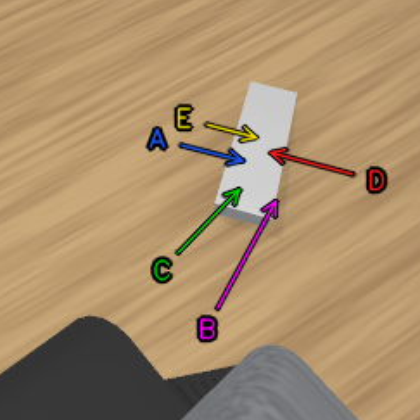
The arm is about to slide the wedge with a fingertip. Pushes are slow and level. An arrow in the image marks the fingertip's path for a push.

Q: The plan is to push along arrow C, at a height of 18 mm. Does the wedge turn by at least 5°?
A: No.
